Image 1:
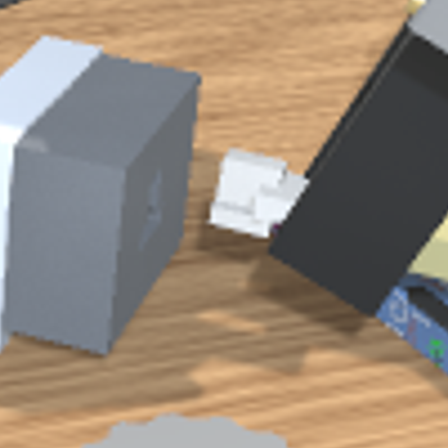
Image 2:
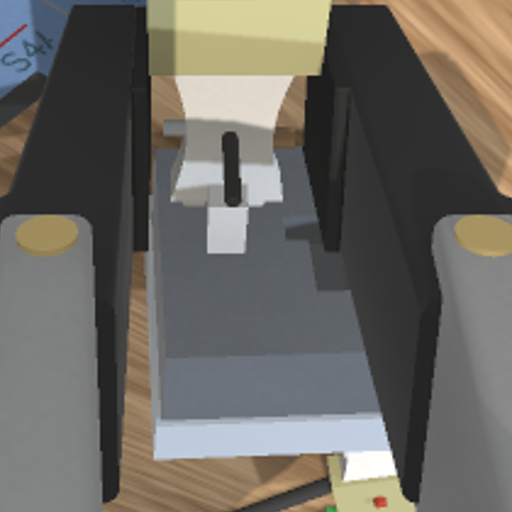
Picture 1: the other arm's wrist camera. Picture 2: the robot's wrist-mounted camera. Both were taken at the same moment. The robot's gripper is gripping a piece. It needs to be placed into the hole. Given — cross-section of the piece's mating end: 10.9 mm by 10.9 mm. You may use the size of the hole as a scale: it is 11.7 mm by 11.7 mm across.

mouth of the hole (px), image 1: x=153, y=205
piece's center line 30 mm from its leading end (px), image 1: x=397, y=224
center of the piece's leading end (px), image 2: x=223, y=219
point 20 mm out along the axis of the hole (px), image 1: x=273, y=232
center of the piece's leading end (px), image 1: x=221, y=181
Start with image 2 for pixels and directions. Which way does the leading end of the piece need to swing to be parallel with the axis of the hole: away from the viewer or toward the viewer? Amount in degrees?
away, 1.7 degrees
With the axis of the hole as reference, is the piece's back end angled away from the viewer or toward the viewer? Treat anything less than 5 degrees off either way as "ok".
ok
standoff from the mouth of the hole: 7.4 mm
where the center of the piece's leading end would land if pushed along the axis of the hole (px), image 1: x=179, y=172
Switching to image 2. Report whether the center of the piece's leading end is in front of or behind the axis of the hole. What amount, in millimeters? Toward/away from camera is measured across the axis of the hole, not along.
in front, 3.6 mm
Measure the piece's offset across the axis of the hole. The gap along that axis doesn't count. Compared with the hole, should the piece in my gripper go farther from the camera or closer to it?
It should go farther from the camera.
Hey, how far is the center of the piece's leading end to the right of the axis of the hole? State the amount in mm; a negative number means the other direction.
-14.7
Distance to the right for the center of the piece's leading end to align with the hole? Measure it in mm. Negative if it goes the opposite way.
14.7
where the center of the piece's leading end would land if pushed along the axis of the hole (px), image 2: x=219, y=250
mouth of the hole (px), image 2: x=331, y=252
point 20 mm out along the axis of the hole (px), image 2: x=354, y=163
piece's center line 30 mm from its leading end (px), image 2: x=233, y=58
